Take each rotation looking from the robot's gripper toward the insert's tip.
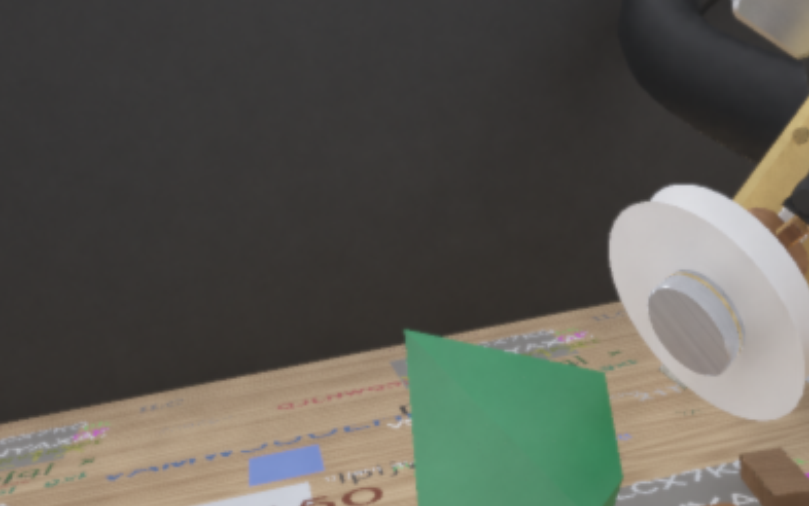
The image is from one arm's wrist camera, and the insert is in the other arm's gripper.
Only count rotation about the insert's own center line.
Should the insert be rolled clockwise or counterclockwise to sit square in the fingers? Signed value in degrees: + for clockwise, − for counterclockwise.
14
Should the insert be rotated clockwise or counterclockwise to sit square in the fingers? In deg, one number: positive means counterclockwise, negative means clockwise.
-14
